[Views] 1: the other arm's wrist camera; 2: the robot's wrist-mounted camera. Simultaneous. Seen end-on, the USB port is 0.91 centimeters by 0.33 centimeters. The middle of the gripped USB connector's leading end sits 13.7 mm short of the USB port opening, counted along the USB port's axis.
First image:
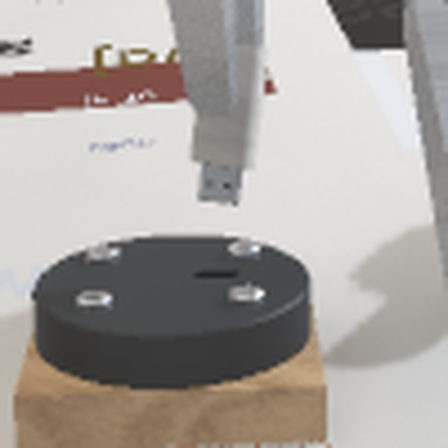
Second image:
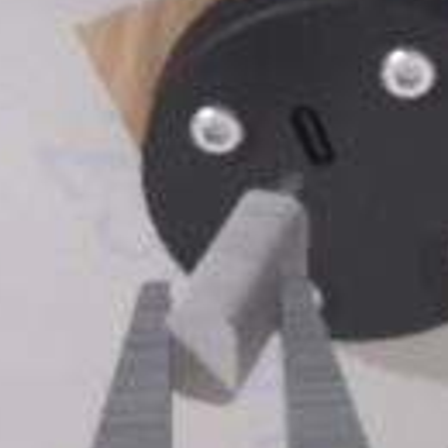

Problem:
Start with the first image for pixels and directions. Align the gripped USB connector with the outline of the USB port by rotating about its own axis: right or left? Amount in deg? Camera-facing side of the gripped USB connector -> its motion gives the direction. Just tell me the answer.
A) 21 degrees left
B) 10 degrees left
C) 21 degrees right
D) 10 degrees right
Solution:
C

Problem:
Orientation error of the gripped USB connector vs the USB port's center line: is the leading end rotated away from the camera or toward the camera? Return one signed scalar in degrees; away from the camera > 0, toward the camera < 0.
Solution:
-14

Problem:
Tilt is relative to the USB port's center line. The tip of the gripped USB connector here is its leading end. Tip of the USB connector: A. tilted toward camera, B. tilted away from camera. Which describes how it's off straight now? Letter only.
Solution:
A

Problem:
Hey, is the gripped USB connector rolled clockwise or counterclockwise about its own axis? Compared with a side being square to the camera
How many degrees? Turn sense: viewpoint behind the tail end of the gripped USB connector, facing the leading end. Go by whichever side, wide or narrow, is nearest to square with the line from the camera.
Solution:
Hard to tell from this view: somewhere between 48 degrees clockwise and 1 degree clockwise. A closer look or another angle would help.

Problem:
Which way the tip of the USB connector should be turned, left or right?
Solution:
It should be turned to the right.

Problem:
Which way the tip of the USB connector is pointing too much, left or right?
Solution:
It points too much to the left.

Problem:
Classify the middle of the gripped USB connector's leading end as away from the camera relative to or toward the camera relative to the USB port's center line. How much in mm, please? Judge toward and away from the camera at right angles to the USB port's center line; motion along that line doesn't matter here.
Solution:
away, 1.2 mm

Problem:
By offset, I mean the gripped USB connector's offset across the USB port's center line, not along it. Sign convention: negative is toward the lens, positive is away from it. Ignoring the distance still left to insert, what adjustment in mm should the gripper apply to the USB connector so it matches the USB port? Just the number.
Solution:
-1.2
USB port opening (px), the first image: (216,274)
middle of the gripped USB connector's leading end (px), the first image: (218,202)
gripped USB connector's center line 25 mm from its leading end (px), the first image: (233,69)
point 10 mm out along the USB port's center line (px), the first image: (214,223)
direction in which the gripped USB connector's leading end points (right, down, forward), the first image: [-0.11, 0.99, -0.07]
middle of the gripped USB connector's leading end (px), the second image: (295,202)
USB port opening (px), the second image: (312,137)
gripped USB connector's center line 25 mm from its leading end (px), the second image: (217,330)
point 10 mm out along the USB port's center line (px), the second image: (309,186)
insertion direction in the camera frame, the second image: [0.05, -0.63, 0.78]
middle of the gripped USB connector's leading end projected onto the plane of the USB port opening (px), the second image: (301,135)
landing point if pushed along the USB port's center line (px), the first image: (220,272)
